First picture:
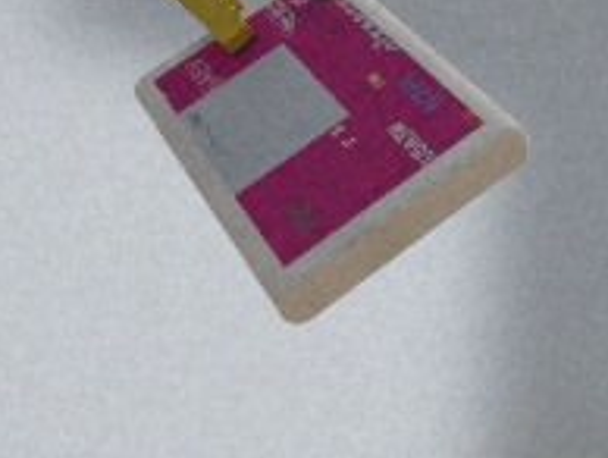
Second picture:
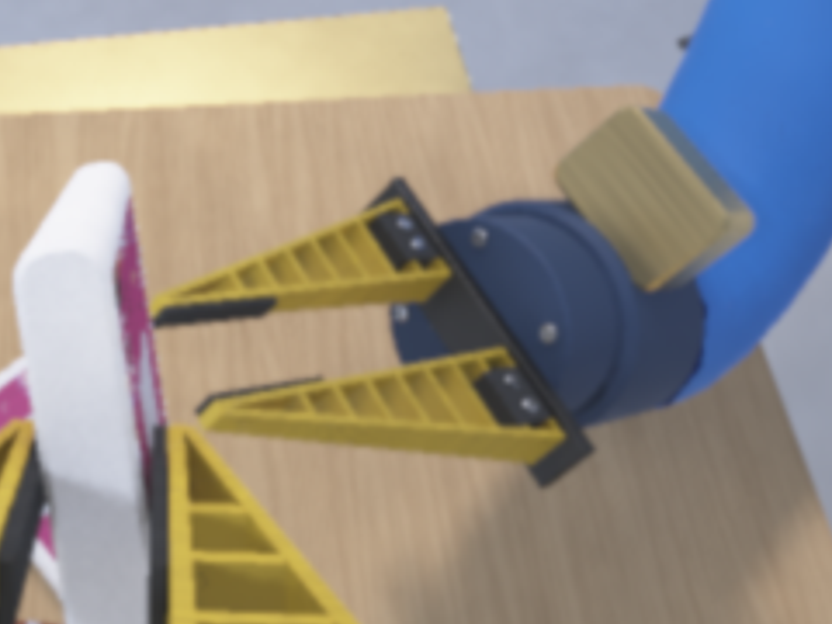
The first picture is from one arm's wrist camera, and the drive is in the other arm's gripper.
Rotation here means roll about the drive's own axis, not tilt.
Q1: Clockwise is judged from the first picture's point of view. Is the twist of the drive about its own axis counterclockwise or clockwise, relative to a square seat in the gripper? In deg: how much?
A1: Clockwise, 11°

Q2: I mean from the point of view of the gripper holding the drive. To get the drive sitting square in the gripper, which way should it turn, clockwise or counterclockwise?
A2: Clockwise

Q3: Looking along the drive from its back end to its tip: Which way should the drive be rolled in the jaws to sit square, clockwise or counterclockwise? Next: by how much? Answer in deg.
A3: Clockwise, 11°
